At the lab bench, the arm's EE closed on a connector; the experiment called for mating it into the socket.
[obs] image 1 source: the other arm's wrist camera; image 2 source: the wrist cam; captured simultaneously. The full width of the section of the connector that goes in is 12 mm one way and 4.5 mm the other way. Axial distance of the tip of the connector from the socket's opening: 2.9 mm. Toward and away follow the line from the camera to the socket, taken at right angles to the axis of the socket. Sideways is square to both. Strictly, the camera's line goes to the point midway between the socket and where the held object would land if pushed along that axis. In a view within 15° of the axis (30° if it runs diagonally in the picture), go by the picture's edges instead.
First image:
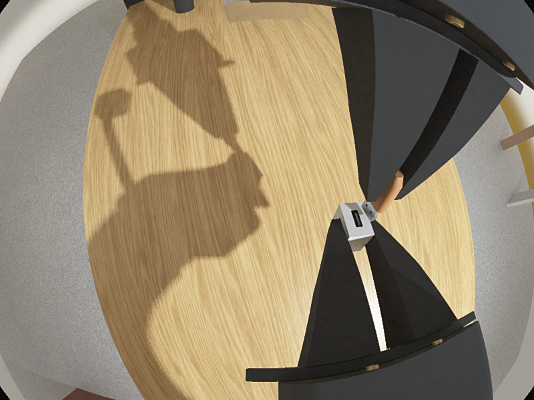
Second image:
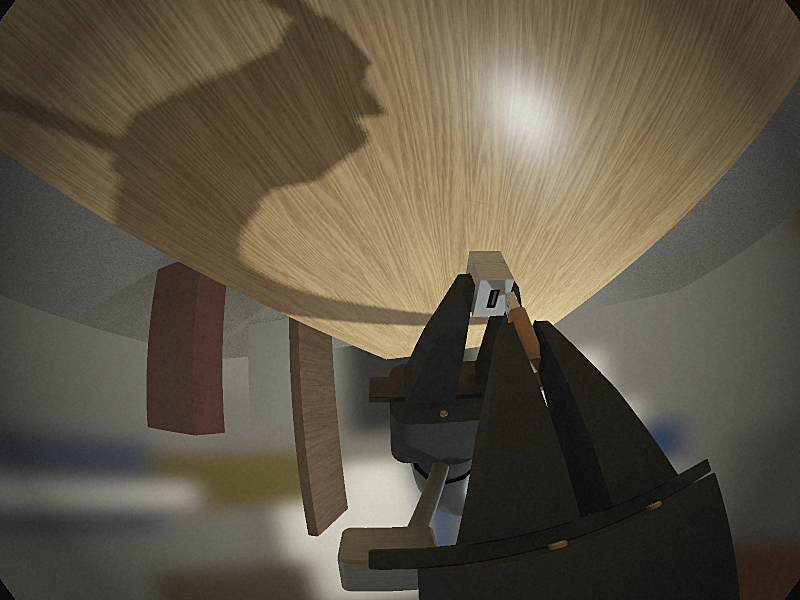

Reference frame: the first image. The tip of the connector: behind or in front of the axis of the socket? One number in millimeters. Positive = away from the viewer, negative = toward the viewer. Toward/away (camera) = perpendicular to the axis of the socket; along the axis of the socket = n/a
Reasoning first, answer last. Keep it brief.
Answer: The first image: tip at (368, 213), socket at (356, 218)
The second image: tip at (509, 300), socket at (492, 299)
Let g be the gap along the axis, d the offset away from the first image's camera, and s the offset to the right in the first image
s ≈ 4.3 mm
In the first image it looks 6.5 mm out along the axis: 0.64 g + 0.77 d - 0.02 s = 6.5
In the second image it looks 3.5 mm out along the axis: 0.74 g - 0.22 d + 0.64 s = 3.5
Solving: g = 2.8 mm, d = 6.2 mm
So: +6.2
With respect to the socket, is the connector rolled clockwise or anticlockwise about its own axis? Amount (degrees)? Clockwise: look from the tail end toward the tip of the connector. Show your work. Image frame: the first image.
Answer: Across its tip, its midline runs from (363, 205) to (372, 220)
Matched to the socket, that would run from (365, 205) to (371, 221)
So it's rolled about 12° anticlockwise
So: 12 deg anticlockwise
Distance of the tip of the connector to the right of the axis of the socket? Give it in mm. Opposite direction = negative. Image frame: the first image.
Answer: +4.3
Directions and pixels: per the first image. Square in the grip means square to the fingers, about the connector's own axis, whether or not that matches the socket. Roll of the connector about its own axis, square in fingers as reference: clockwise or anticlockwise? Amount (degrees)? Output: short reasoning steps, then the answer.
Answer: Across its tip, its midline runs from (363, 205) to (372, 220)
Square in the fingers, that would run from (365, 205) to (371, 221)
So it's rolled about 12° anticlockwise
So: 12 deg anticlockwise
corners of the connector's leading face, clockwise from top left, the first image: (360, 206), (366, 204), (375, 219), (370, 222)
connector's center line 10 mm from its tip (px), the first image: (374, 203)
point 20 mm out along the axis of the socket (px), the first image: (368, 197)
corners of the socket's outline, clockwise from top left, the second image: (490, 289), (500, 289), (495, 307), (486, 308)
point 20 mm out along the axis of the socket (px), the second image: (504, 330)
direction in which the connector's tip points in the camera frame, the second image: [-0.03, -0.70, 0.71]
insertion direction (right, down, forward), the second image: [-0.05, -0.69, 0.72]
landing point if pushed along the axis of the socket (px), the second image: (507, 296)
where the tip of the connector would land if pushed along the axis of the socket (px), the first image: (366, 215)
